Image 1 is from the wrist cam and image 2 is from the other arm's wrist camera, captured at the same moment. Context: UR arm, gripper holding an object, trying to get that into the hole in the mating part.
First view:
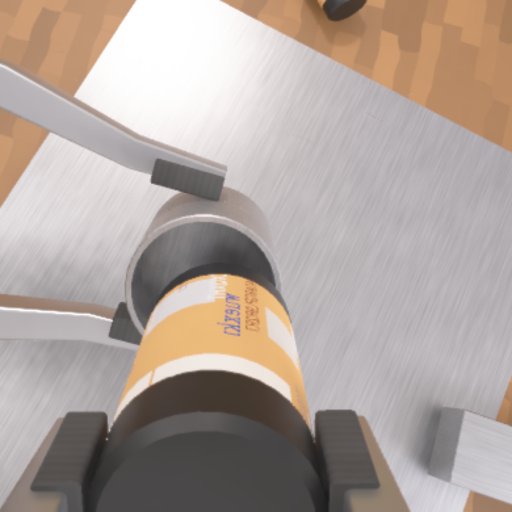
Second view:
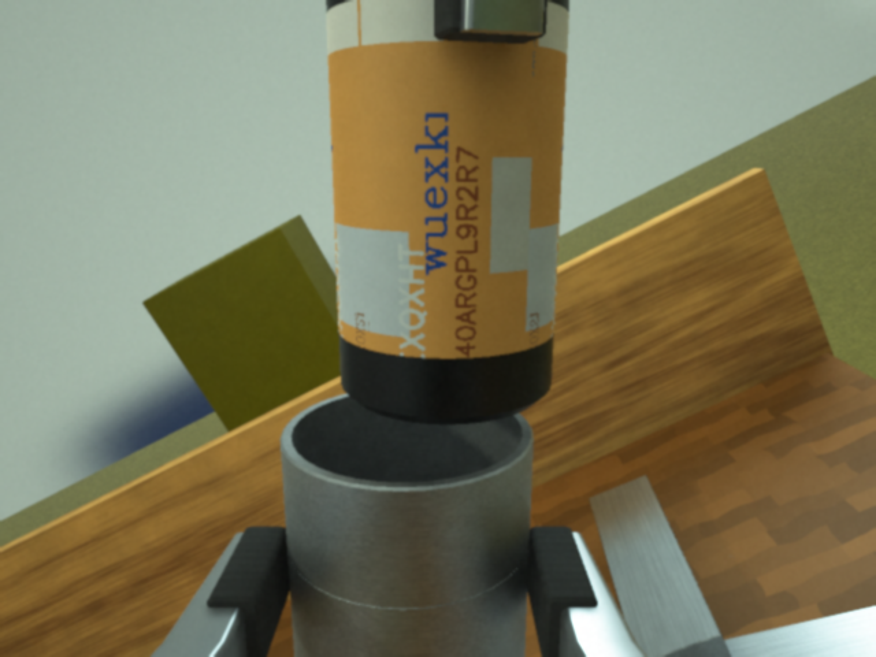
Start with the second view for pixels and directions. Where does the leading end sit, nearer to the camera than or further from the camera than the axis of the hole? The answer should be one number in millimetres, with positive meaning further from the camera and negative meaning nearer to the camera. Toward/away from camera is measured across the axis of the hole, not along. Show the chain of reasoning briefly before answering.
The second view: leading end at (446, 387), hole at (407, 427)
The first view: leading end at (220, 327), hole at (203, 291)
Let g be the gap along the axis, d the offset away from the second view's camera, and s the offset to the right in the second view
s ≈ 7.0 mm
In the second view it looks 7.3 mm out along the axis: 0.92 g + 0.4 d - 0.01 s = 7.3
In the first view it looks 6.2 mm across the axis (right is positive): 0.99 d - 0.11 s = 6.2
Solving: g = 4.9 mm, d = 7.0 mm
Answer: 7.0
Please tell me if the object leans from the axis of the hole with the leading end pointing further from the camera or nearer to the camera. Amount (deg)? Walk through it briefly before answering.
If it were straight, the object would be seen about 70° from end-on
It's seen about 70° from end-on
Its back end leans 70 - 70 = 0°
Answer: 0°
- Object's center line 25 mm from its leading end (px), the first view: (217, 369)
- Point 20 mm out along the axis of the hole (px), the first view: (199, 319)
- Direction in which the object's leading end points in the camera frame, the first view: [-0.01, -0.20, 0.98]
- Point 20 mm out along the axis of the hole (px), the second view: (406, 319)
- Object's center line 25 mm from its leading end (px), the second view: (446, 255)
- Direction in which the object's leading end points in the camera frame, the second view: [0.00, 0.97, 0.26]
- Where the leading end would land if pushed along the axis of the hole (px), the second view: (445, 412)
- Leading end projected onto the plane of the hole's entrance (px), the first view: (221, 320)
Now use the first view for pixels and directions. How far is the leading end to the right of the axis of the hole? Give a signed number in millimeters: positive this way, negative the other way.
5.8
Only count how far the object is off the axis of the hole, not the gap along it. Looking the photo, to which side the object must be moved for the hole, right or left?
Left
